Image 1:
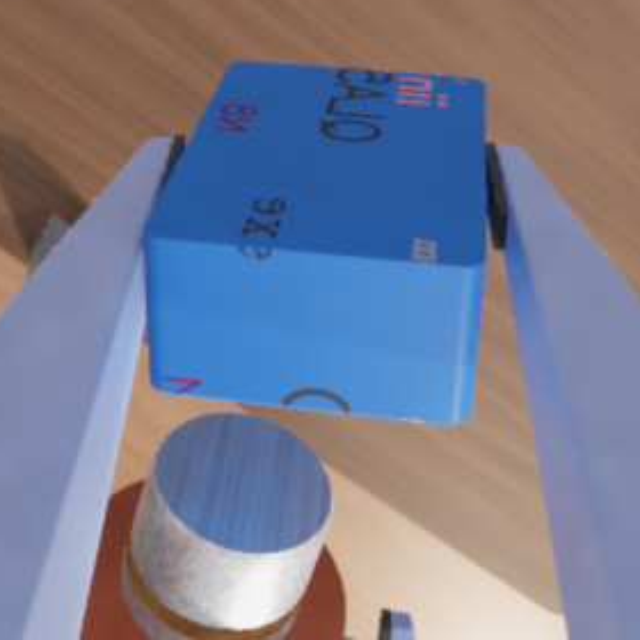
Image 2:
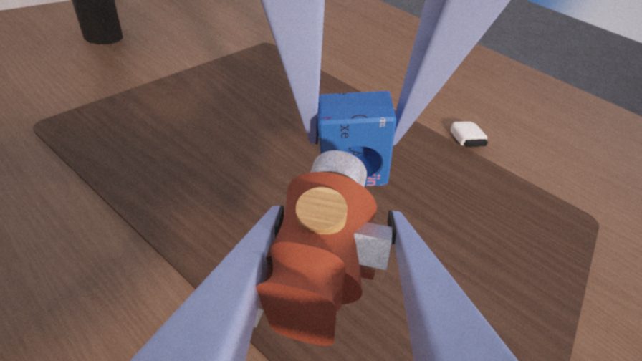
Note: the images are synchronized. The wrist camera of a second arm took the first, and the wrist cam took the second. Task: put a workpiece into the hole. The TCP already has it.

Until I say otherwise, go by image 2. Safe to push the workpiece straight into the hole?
No. Swing the workpiece's tail end 14.2 degrees right, pivoting on its leading end. Shift the workpiece 0.0086 m right and 0.0220 m farther from the camera. Then slide it straight in.
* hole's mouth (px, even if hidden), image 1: x=337, y=268
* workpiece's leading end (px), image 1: x=244, y=478
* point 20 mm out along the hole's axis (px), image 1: x=333, y=379
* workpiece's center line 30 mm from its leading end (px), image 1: x=196, y=625
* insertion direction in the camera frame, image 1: [0.02, -0.92, -0.39]
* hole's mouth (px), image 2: x=356, y=165
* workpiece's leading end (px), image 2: x=340, y=168
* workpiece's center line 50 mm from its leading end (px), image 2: x=314, y=261
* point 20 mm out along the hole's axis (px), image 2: x=359, y=193
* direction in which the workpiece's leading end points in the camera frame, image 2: [0.24, -0.76, 0.61]
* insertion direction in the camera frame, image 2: [-0.01, -0.77, 0.64]
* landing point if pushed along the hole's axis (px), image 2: x=338, y=138
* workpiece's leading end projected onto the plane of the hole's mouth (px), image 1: x=244, y=351
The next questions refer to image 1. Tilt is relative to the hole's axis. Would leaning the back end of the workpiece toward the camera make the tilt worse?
No
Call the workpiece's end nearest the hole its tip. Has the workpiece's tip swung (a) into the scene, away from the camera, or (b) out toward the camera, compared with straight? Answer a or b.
b
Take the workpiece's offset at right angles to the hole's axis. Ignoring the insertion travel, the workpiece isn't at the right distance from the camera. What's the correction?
Move it farther from the camera.
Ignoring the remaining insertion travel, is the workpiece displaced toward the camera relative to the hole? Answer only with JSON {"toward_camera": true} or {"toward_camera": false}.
{"toward_camera": true}
